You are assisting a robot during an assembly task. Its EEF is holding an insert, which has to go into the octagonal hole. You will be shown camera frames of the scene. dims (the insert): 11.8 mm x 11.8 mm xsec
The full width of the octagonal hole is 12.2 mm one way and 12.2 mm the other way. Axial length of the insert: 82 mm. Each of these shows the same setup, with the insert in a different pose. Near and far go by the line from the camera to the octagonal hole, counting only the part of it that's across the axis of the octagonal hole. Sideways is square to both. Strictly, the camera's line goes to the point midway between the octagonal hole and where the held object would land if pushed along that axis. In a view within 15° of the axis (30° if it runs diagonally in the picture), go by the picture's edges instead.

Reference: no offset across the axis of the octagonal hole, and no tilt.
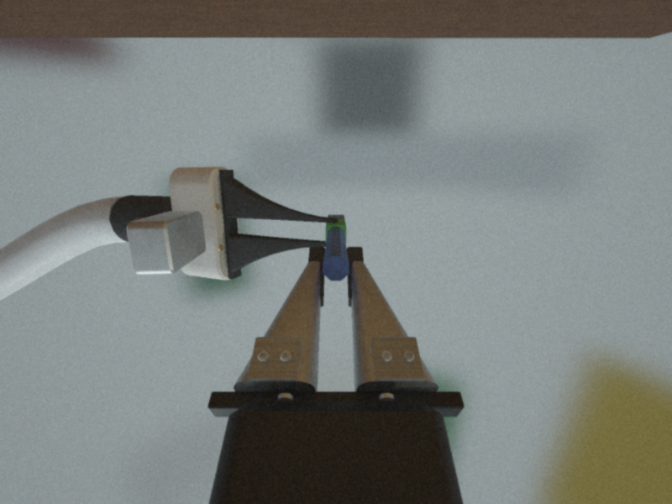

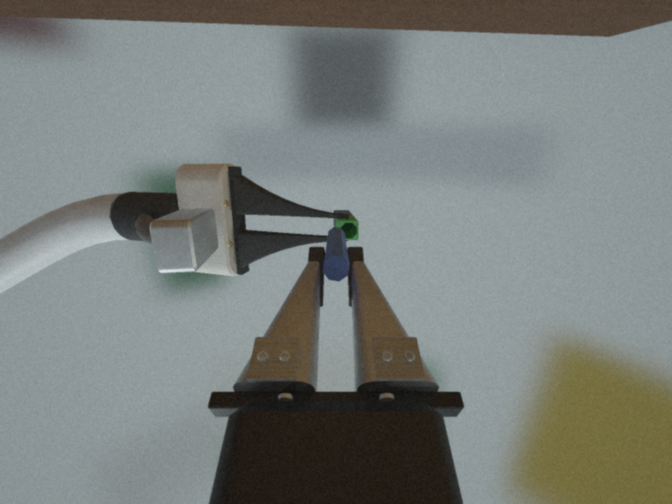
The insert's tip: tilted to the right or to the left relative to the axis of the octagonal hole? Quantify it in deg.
4° right
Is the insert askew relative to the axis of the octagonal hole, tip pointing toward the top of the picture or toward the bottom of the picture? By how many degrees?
1° down
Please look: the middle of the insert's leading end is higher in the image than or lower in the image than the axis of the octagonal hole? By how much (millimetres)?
1 mm lower

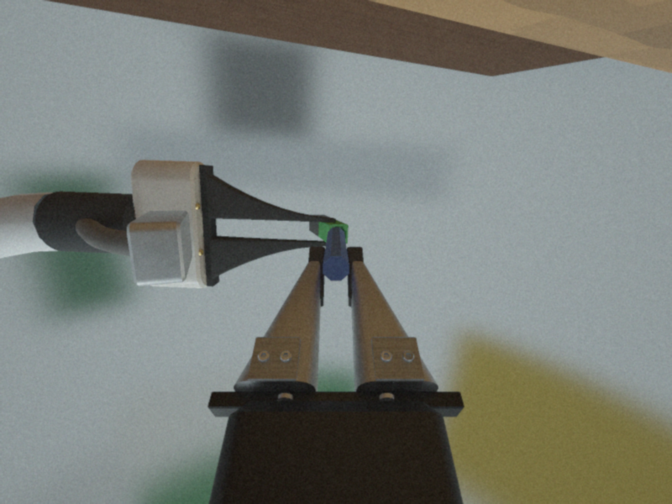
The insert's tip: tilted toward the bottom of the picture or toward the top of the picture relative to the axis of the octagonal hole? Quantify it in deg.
9° up
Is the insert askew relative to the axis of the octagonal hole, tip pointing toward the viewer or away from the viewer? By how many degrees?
16° away
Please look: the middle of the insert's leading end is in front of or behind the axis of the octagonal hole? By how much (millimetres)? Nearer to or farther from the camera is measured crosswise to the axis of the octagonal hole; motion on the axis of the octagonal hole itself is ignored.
3 mm in front

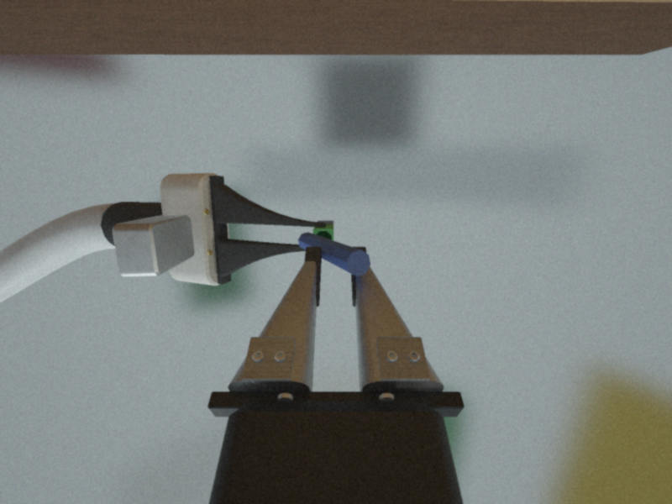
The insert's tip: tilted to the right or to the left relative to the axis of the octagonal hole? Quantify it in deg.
22° left
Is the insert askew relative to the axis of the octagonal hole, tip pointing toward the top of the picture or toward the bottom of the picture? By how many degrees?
2° down
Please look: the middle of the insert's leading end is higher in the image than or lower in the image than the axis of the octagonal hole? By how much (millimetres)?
0 mm

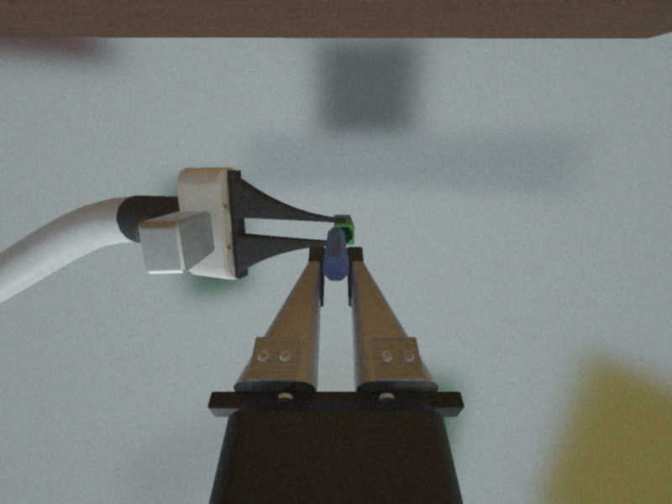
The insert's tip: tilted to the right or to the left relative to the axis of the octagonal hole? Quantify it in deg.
0°
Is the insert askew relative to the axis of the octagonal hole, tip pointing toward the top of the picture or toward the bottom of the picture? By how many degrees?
0°
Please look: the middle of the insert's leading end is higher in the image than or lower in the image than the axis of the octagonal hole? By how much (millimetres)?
0 mm

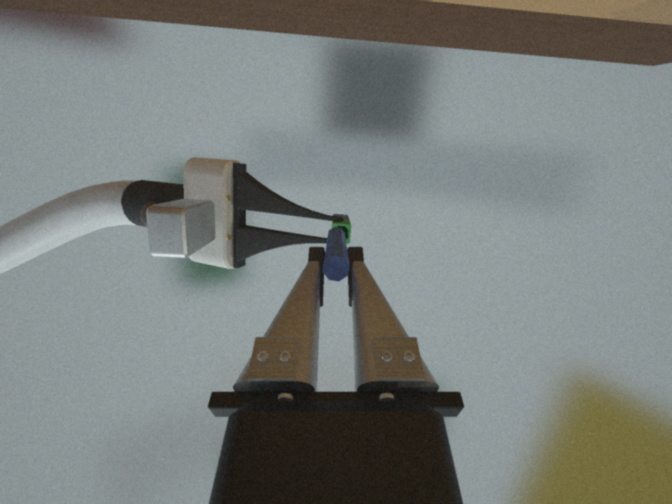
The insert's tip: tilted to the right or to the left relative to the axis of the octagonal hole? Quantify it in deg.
0°
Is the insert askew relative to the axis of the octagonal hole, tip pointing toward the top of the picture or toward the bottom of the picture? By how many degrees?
0°
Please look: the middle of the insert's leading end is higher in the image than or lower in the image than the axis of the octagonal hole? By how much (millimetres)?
1 mm higher

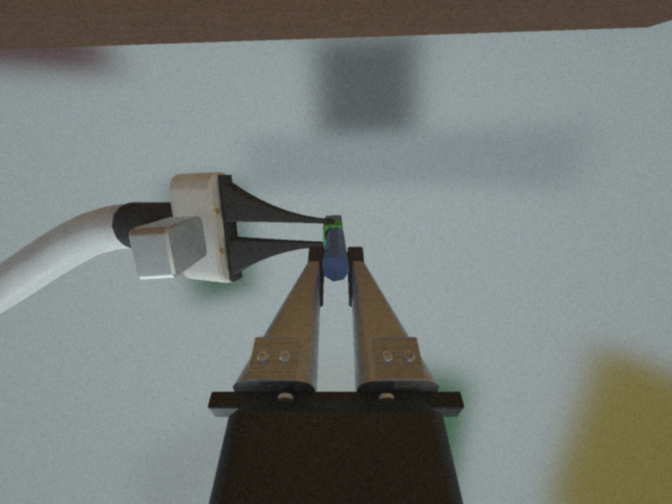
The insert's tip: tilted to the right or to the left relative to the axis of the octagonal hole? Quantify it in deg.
0°
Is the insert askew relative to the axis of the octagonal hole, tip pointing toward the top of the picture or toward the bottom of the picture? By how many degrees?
0°
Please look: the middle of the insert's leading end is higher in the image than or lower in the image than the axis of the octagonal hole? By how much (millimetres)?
1 mm higher

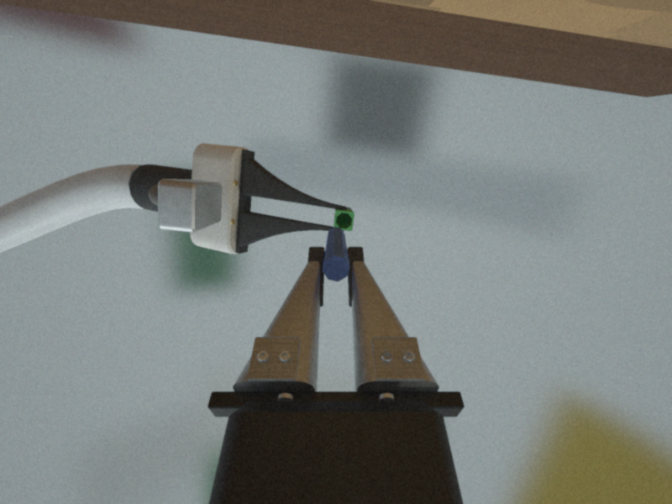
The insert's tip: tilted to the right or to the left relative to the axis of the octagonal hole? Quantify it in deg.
0°
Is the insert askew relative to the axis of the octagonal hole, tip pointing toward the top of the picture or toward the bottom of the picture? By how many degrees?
2° up
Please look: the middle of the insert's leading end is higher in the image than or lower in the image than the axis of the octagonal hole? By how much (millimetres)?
8 mm lower
